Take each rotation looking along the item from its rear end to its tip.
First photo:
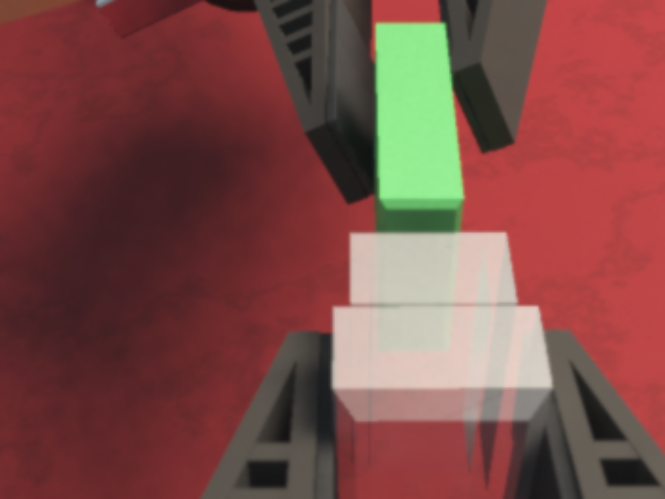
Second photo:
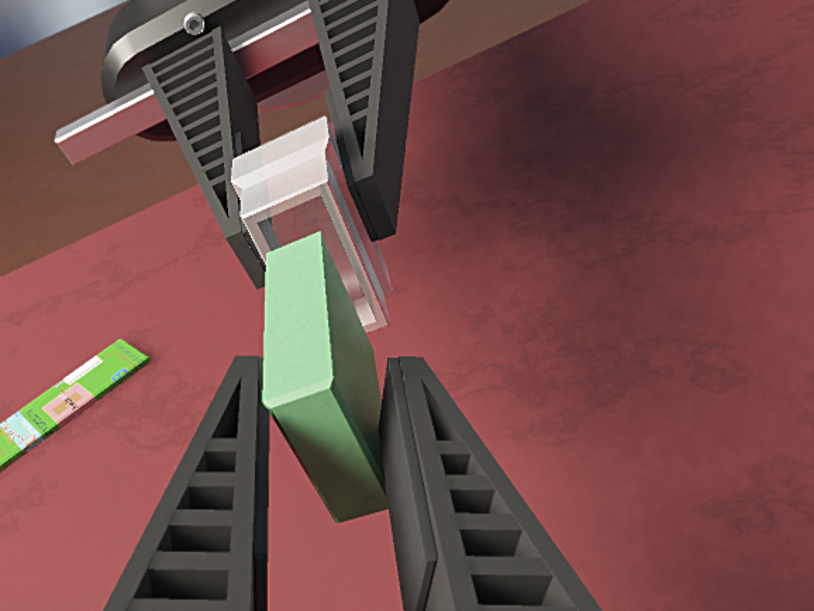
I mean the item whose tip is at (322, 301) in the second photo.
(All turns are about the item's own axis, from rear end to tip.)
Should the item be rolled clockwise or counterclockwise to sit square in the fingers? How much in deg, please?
clockwise, 24.9°
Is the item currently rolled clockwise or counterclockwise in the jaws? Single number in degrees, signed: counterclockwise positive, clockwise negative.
24.9
